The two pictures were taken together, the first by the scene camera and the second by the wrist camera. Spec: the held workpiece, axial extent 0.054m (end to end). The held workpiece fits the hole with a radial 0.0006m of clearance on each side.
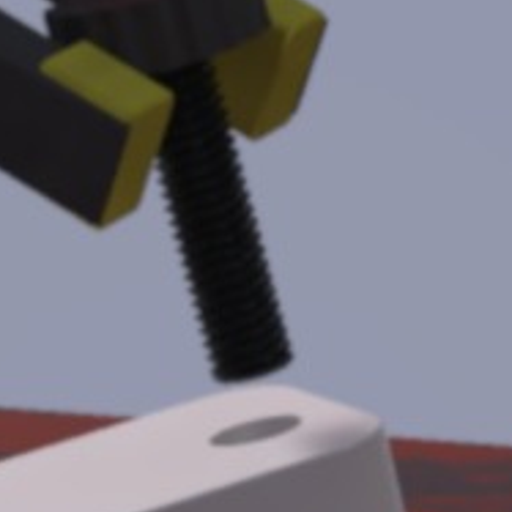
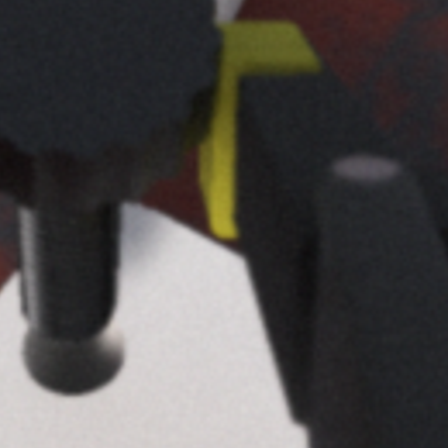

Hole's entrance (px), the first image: (255, 430)
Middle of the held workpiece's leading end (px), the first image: (253, 369)
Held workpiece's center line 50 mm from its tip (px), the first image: (155, 11)
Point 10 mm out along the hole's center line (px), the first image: (239, 360)
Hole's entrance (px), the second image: (73, 349)
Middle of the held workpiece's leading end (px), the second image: (68, 304)
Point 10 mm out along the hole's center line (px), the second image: (69, 312)
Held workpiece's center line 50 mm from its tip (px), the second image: (68, 52)
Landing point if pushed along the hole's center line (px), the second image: (72, 335)
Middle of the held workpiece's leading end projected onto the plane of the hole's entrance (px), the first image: (268, 429)
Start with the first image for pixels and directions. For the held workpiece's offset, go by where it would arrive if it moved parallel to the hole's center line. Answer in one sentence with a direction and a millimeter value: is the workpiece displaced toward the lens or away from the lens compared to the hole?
It is displaced 1.0 mm toward the lens.
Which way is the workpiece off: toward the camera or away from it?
Toward the camera, 1.0 mm.
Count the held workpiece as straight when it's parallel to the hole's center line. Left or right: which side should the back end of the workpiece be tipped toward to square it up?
Right
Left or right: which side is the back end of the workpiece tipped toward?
Left
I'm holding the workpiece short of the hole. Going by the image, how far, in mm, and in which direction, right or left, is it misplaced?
1.7 mm, right
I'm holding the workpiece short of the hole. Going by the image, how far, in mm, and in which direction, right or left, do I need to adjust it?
1.7 mm, left
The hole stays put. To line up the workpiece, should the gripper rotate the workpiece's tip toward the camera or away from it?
Rotate the tip 2.5° toward the camera.
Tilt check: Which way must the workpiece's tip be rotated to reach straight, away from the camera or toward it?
The tip must be rotated 2.5° toward the camera.
